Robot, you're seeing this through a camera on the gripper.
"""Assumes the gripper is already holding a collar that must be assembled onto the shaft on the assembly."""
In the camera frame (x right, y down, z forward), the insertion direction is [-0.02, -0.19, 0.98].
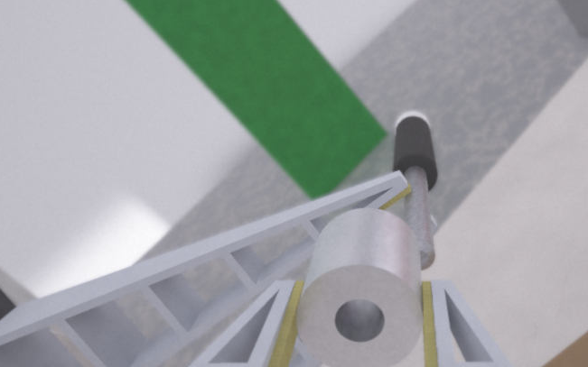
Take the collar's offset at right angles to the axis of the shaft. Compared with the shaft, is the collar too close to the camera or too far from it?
Too close
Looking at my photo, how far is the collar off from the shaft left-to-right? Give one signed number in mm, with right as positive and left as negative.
-10.3 mm
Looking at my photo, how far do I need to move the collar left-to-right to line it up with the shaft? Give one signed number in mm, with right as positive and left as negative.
+10.3 mm
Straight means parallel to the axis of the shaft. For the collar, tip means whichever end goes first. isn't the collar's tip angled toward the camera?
yes
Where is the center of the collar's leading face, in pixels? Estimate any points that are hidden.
(367,255)
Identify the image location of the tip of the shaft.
(419,258)
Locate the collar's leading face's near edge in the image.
(369,207)
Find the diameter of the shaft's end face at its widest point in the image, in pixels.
18
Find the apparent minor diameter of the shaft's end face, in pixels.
17
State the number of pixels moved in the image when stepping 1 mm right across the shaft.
5.0
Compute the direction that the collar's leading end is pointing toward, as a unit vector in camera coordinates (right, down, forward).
[-0.02, -0.27, 0.96]
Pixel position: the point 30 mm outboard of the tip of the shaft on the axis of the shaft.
(423,348)
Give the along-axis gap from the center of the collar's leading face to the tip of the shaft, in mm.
0.9
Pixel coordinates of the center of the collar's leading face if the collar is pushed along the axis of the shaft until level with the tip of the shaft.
(368,253)
